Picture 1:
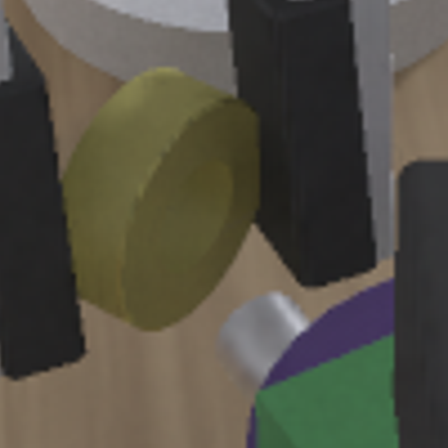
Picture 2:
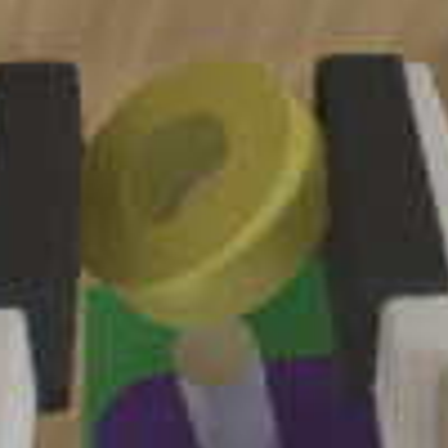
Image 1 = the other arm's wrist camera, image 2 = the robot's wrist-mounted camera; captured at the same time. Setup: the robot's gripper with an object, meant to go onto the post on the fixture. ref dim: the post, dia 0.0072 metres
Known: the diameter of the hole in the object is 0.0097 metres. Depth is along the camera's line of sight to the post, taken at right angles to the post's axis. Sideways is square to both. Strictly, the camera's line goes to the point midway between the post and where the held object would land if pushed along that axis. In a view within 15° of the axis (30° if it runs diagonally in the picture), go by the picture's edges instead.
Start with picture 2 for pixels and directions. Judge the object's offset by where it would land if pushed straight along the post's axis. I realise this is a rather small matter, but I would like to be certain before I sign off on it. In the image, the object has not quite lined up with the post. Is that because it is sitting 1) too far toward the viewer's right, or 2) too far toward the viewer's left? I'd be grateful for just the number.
1
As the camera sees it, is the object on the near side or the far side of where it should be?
the far side
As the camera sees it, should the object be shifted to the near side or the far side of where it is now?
the near side
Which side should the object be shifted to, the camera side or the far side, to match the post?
The camera side, 2.0 mm.
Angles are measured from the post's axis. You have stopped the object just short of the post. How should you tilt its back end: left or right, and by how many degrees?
Right, 24.5°
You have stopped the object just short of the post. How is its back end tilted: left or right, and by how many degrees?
Left, 24.5°
